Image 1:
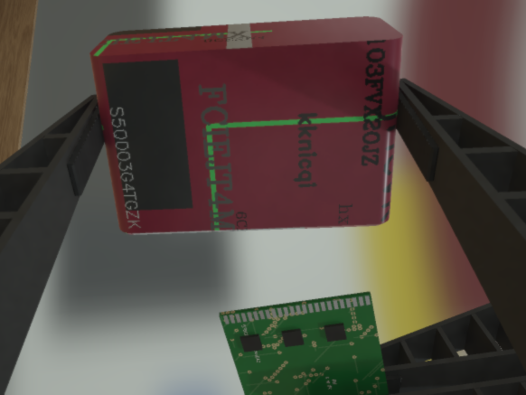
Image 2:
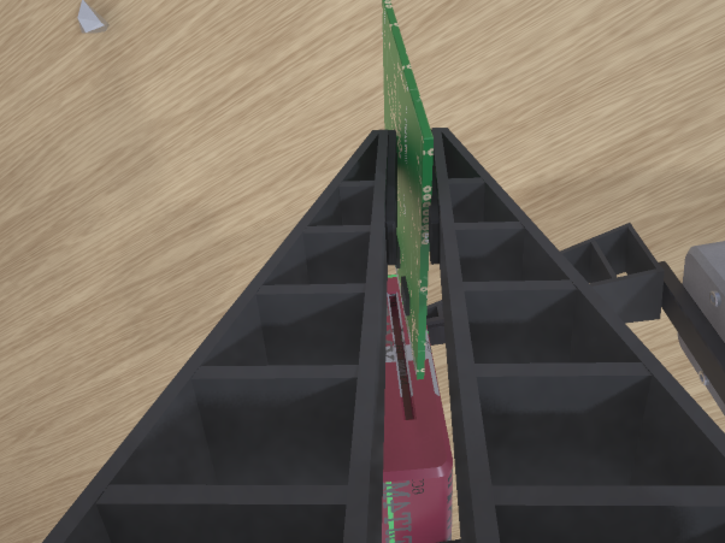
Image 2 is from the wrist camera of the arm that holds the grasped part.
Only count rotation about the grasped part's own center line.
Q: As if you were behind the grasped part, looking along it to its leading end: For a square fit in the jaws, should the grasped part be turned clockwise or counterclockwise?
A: Clockwise
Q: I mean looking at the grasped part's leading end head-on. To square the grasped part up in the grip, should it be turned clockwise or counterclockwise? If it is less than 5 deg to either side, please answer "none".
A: Counterclockwise
